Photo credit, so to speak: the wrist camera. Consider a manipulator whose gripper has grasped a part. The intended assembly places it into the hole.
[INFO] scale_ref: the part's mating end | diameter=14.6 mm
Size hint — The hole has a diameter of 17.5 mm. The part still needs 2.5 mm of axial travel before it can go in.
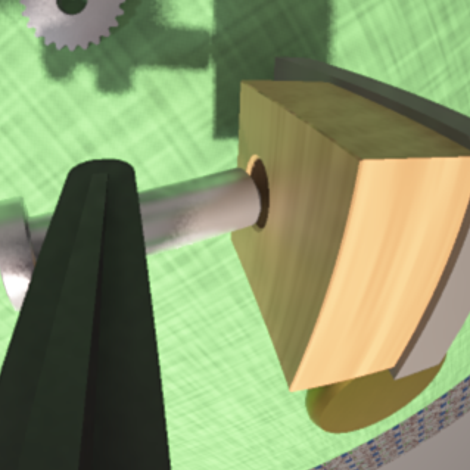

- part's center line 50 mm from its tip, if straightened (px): [44, 204]
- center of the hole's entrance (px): [256, 193]
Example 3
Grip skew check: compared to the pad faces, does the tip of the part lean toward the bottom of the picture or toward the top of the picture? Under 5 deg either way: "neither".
neither
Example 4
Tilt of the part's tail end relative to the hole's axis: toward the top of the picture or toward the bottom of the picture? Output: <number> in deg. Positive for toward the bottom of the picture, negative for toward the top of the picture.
11
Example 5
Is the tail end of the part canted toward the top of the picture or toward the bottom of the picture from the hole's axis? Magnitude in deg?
down, 11 deg
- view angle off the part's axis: 60 deg
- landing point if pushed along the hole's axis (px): [256, 194]
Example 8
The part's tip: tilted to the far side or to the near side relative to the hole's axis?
far side
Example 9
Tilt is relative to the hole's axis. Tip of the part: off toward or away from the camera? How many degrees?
Away, 14°
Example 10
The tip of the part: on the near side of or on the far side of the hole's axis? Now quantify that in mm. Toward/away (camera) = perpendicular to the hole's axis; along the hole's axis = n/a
near side, 0.3 mm
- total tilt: 17 deg
